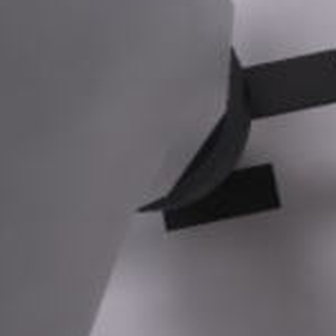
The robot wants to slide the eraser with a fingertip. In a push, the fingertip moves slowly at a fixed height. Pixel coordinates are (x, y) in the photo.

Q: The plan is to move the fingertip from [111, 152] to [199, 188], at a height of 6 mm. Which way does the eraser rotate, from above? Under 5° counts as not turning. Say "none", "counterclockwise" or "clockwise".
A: counterclockwise
